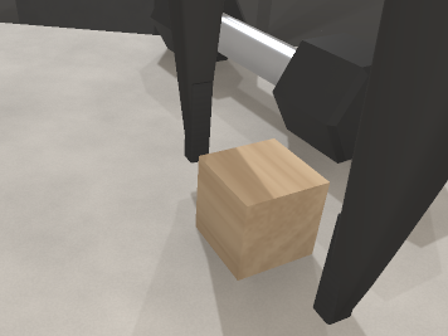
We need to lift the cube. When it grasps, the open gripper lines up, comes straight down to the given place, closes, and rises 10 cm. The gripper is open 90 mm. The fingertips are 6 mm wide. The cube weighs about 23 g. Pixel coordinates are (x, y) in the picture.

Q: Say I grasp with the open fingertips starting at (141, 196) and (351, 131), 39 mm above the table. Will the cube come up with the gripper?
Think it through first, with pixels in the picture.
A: Way in: clear.
Between the pads: nothing. They close 5 mm short of it.
Answer: No
